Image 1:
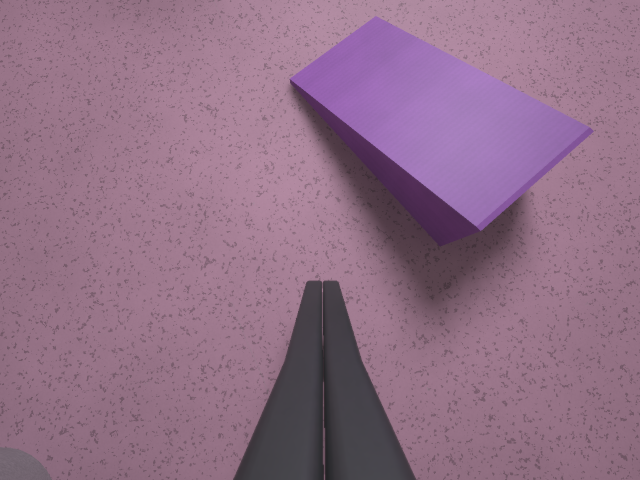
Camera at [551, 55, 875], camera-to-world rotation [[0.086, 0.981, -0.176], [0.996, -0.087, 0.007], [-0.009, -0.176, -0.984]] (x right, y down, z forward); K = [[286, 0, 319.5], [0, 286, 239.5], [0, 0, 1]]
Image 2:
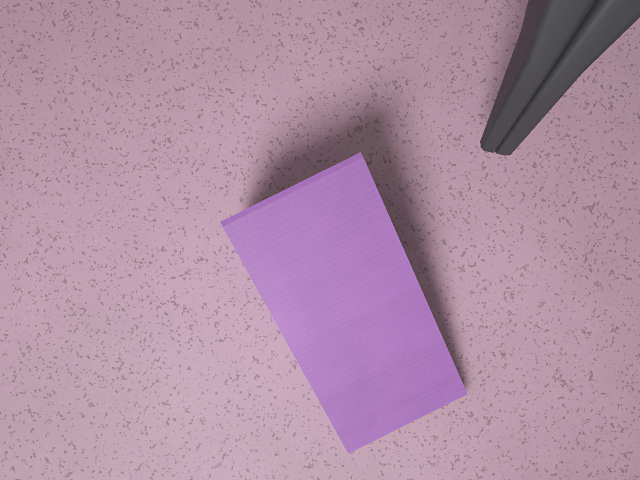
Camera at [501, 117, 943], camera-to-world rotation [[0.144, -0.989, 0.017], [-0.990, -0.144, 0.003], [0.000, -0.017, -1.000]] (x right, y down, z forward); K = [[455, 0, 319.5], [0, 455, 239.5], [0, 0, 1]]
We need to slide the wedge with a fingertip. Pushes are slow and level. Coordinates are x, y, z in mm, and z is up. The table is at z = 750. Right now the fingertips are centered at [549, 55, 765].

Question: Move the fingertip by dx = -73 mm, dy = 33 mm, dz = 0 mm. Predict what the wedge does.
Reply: It slides, and turns clockwise by about 30° (seen from above).
